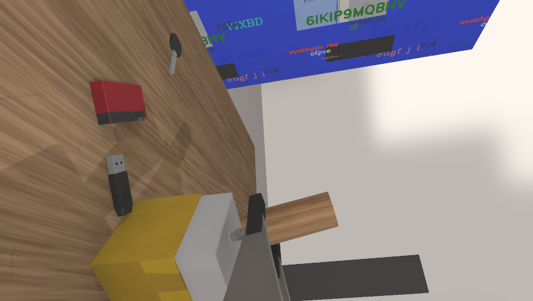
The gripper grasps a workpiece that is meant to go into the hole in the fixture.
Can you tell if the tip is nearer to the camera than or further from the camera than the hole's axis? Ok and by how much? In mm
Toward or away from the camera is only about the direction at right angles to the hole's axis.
Unclear from this view: somewhere between 12 mm nearer and 2 mm nearer. I'd look again from closer, or from another side.

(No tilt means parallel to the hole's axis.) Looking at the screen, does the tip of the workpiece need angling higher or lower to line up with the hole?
Higher

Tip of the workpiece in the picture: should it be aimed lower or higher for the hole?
higher

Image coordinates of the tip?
x=230, y=236

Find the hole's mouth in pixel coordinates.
x=229, y=239

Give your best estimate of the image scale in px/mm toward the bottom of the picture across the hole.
1.6

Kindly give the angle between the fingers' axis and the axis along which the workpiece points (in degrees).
90 degrees

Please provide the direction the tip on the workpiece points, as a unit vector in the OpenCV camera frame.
[-0.95, 0.29, 0.10]

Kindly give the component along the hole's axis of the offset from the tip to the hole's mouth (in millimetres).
2 mm

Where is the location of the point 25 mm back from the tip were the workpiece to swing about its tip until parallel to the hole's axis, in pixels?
x=269, y=233

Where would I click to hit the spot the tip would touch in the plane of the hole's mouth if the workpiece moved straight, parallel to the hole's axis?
x=227, y=237

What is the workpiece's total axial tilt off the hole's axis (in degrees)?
9 degrees
